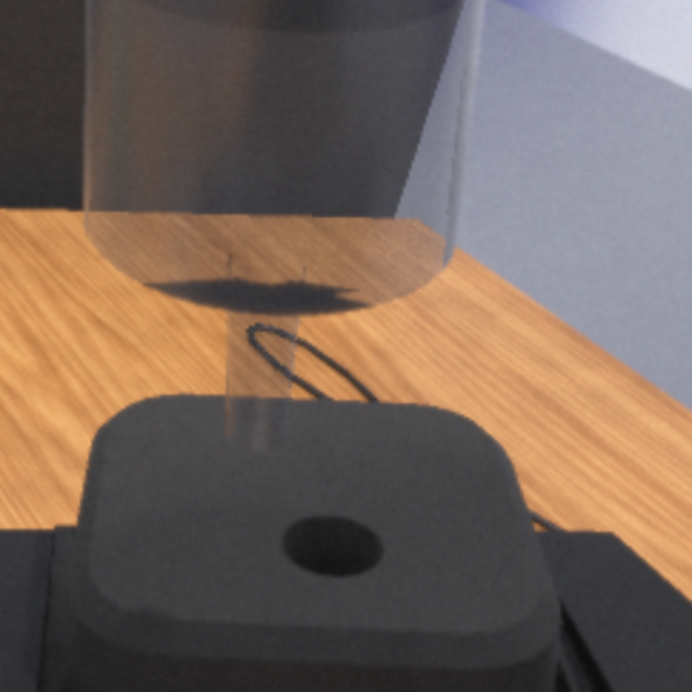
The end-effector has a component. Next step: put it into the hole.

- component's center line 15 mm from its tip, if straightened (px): [266, 200]
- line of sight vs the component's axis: 54°
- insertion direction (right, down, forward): [-0.03, 0.97, 0.25]
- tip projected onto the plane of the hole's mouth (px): [248, 577]

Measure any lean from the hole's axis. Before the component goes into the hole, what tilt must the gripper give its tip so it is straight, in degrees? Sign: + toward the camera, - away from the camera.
+5°

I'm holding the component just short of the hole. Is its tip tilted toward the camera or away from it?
Away from the camera.

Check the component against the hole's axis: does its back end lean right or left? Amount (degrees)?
1° right
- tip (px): [255, 432]

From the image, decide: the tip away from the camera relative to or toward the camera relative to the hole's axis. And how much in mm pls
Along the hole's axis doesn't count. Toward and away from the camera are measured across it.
4.1 mm toward

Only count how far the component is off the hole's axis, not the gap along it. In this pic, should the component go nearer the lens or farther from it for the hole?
Farther

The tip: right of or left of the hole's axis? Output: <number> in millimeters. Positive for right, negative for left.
-5.2

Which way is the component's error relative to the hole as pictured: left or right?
Left
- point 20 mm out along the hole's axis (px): [350, 260]
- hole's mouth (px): [332, 545]
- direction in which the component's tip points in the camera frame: [-0.04, 0.94, 0.34]
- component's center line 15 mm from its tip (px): [269, 210]
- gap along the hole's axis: 10.2 mm
